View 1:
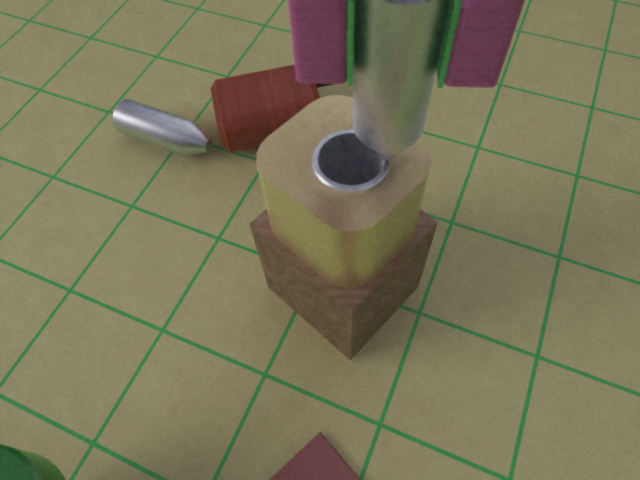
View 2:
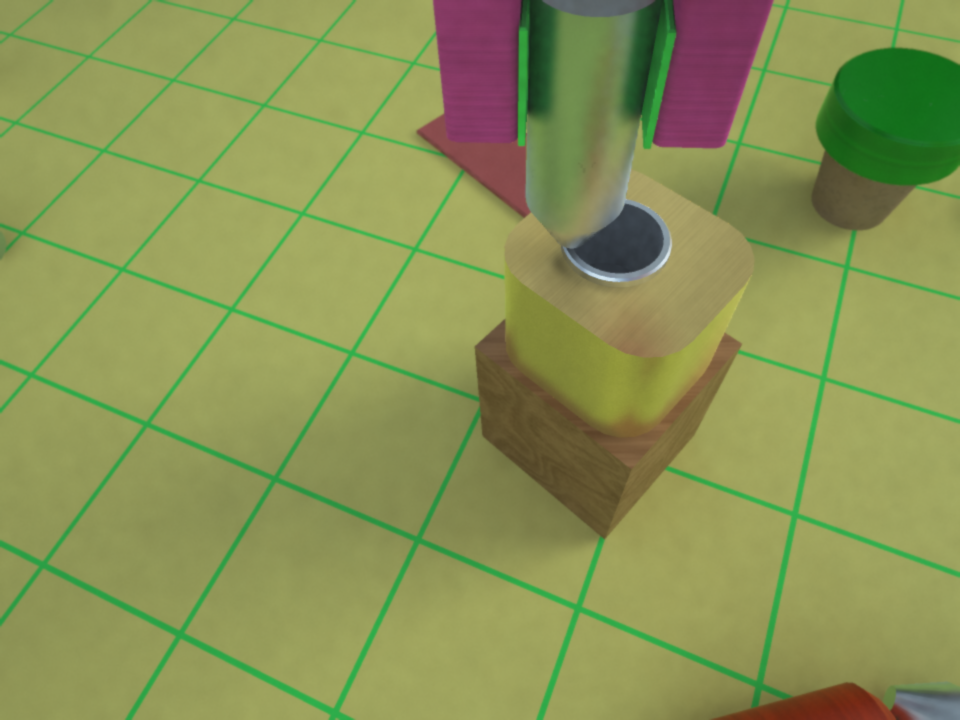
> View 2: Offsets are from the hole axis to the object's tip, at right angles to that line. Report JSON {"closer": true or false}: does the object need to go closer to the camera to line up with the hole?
{"closer": false}

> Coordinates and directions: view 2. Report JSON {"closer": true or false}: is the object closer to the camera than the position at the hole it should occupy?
{"closer": true}

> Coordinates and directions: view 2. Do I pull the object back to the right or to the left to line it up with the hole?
right
